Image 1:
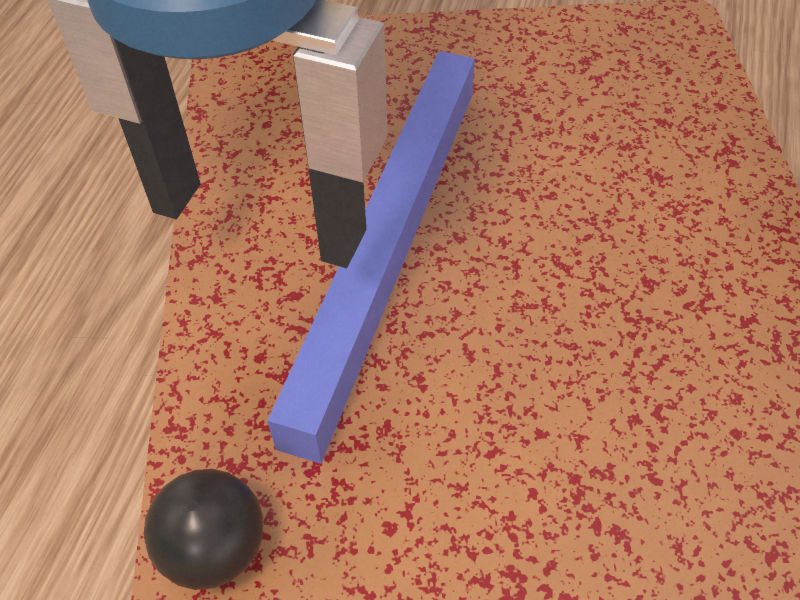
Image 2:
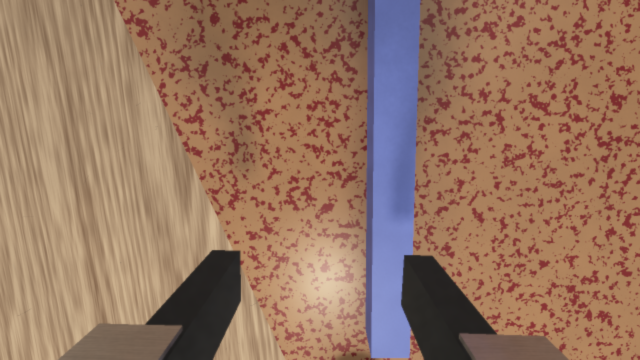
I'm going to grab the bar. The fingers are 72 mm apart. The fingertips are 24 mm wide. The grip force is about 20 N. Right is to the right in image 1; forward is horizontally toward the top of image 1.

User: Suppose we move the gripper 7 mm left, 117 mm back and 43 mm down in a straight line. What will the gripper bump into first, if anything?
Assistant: Nothing
